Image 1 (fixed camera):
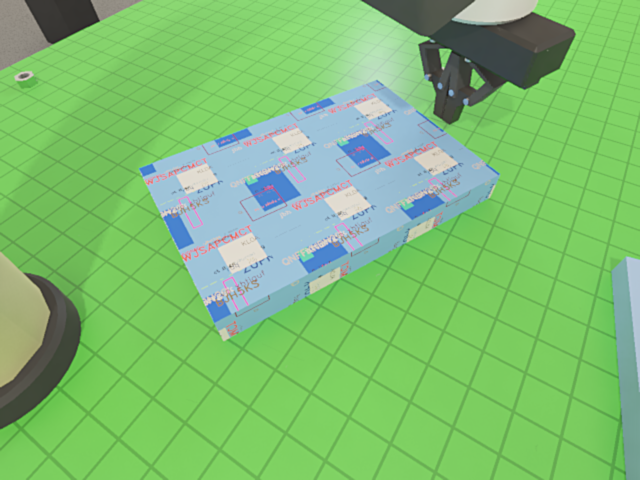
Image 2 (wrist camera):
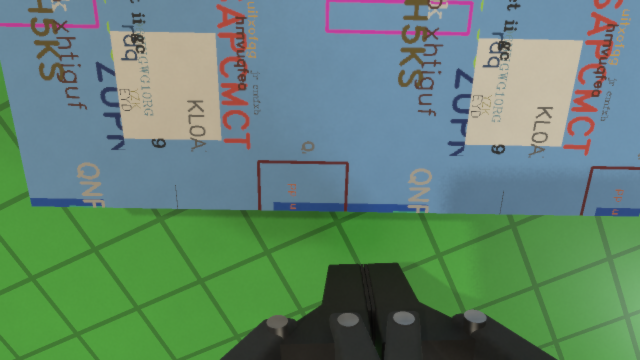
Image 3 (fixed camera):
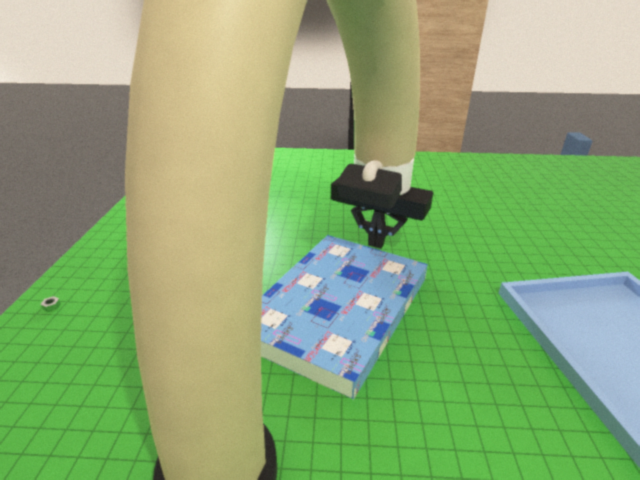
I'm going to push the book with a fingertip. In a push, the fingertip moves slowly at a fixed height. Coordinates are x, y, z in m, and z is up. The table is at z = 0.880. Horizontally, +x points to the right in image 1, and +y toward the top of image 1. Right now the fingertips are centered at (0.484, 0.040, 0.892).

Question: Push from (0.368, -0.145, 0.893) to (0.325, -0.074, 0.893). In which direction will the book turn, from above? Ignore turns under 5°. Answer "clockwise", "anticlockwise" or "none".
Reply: clockwise
